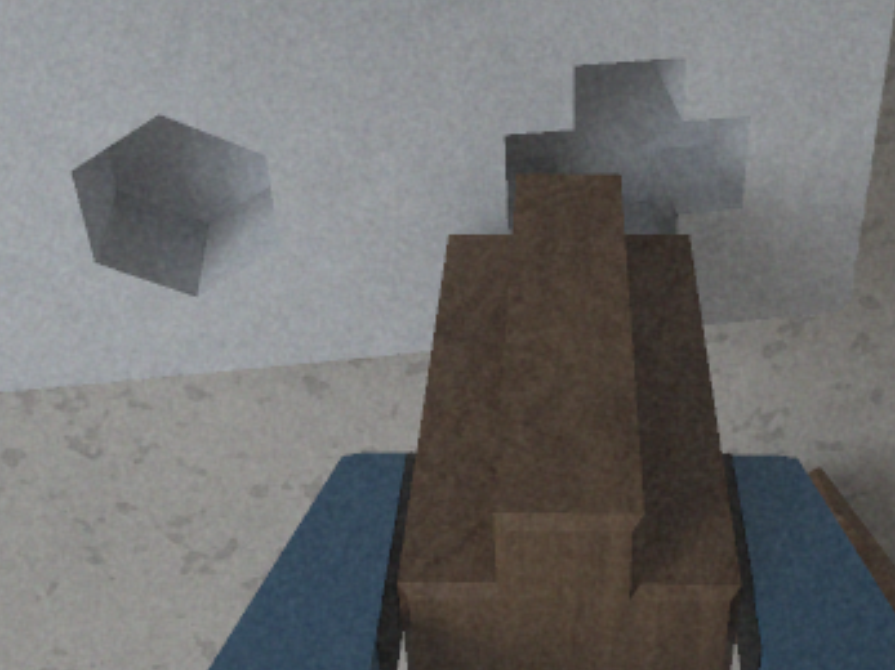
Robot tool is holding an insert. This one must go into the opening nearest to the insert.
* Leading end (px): (568, 270)
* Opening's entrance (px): (627, 173)
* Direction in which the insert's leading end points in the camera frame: [0.03, -0.56, 0.83]
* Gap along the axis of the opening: 7.1 mm
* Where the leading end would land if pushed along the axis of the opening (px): (561, 245)
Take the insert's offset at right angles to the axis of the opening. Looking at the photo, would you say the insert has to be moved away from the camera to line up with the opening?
No
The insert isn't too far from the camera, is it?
Yes, it is.
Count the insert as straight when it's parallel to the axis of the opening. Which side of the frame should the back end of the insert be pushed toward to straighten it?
Right
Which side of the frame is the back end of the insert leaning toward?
Left
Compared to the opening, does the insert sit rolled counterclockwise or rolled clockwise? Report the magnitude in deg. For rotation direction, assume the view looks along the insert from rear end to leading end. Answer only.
0 degrees
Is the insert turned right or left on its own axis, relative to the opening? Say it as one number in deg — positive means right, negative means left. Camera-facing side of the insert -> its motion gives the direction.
0
